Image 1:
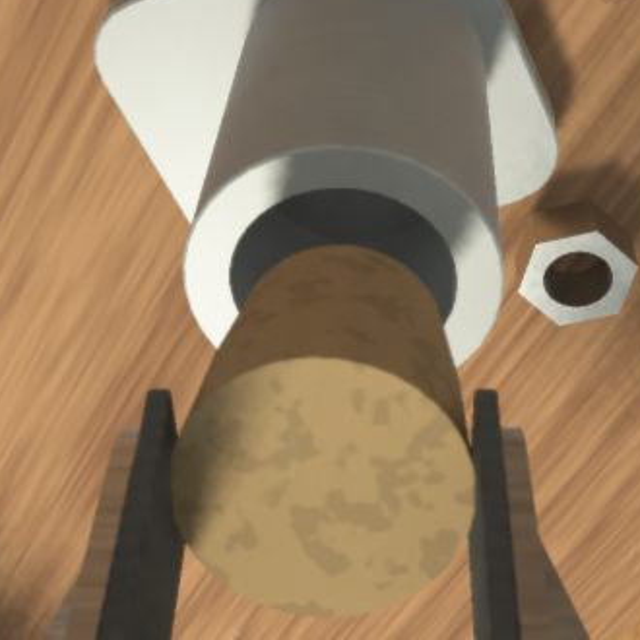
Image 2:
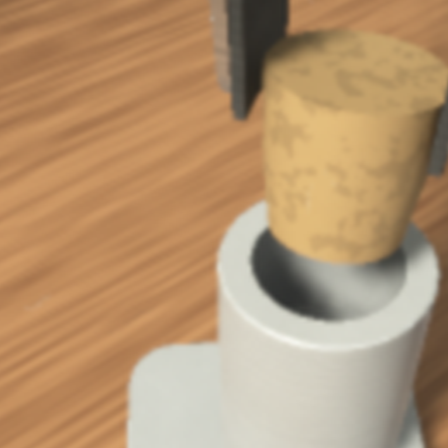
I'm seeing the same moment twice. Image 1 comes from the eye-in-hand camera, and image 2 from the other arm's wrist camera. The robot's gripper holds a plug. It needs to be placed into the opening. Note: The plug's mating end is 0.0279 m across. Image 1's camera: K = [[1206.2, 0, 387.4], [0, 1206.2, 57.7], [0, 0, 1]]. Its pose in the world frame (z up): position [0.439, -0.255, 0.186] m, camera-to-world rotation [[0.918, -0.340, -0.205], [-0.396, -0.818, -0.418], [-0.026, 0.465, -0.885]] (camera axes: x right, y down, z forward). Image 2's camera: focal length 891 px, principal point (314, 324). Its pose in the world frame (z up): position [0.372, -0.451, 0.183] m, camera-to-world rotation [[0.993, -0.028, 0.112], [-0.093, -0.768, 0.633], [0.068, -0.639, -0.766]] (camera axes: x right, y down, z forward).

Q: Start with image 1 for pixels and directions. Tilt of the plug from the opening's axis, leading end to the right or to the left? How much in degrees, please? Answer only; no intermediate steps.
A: Right, 1°
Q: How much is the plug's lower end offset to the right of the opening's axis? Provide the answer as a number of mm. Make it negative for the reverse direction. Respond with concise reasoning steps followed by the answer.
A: Leading end at (341, 337), opening at (343, 283)
Gap along the axis ≈ 10.1 mm
Pushed straight in, it lands at (346, 283)
Its miss has a component of 3.4 px to the right
Scale that way ≈ 7.95 px/mm
Offset = 3.4 / 7.95 = 0.4 mm
Answer: 0.4
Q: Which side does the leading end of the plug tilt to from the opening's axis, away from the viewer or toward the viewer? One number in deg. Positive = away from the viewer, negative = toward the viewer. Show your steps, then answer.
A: If it were straight, the plug would be seen about 41° from end-on
It's seen about 31° from end-on
Its tail end leans 41 - 31 = 10° toward the viewer, so its leading end points away from the viewer
Answer: 10
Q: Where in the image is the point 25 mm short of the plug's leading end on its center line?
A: (324, 470)
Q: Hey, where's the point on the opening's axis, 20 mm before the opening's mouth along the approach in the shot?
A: (332, 396)
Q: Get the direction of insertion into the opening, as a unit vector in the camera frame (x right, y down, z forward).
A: [0.03, -0.47, 0.88]
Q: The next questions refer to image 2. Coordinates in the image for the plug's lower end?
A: (336, 222)
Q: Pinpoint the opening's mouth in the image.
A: (329, 261)
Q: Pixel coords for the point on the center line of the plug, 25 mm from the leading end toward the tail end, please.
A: (357, 89)
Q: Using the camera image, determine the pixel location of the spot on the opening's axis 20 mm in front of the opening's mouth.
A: (339, 177)
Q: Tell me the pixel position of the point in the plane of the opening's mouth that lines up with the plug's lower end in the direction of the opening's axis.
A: (331, 262)
